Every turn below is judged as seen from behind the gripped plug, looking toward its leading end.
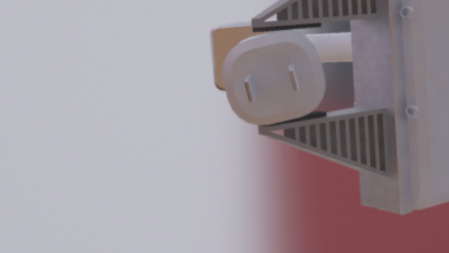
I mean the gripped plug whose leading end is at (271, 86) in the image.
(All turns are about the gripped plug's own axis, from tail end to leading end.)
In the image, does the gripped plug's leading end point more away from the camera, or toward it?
toward

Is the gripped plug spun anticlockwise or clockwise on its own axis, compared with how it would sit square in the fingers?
clockwise

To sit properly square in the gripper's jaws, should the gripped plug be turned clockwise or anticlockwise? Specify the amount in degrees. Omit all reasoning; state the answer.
anticlockwise, 11 degrees
